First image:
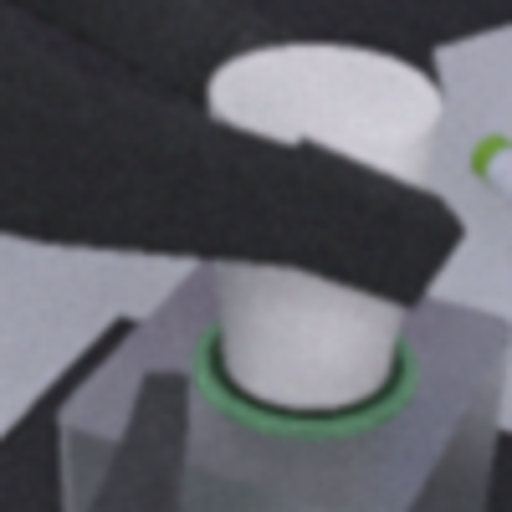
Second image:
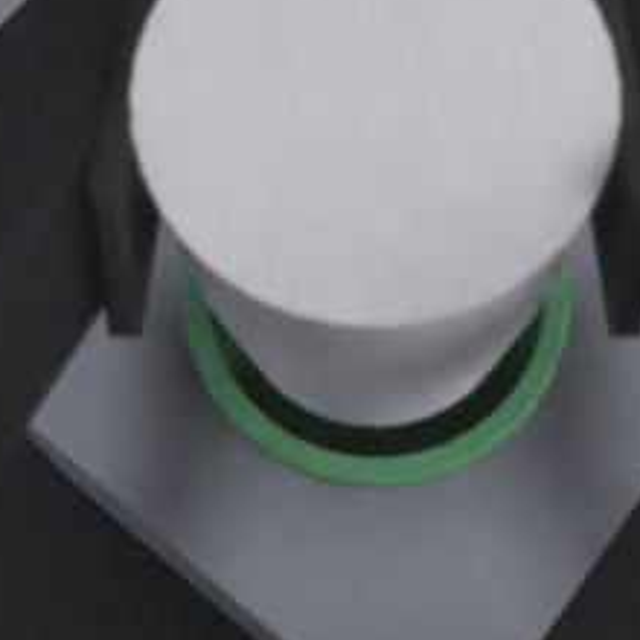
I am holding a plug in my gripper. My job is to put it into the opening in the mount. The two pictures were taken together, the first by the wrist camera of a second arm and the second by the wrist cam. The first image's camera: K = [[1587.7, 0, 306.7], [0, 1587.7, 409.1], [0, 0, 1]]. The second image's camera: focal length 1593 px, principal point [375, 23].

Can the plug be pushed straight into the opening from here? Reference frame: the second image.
Yes. It's lined up and straight, so slide it straight in.
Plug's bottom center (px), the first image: [306, 358]
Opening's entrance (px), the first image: [306, 359]
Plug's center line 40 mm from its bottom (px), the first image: [323, 127]
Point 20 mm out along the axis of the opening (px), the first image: [314, 250]
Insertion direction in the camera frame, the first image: [-0.06, 0.80, 0.60]
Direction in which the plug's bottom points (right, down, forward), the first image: [-0.06, 0.80, 0.60]
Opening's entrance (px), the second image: [377, 286]
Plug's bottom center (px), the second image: [375, 284]
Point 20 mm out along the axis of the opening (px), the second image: [377, 215]
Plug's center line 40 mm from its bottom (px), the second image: [375, 116]
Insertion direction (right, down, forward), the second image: [0.00, 0.44, 0.90]
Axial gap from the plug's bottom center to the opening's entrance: 0 mm
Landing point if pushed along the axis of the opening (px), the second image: [375, 285]
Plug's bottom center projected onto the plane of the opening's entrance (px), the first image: [306, 359]

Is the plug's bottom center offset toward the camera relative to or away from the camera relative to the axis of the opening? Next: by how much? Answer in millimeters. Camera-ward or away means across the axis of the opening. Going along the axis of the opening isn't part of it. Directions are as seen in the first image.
0 mm
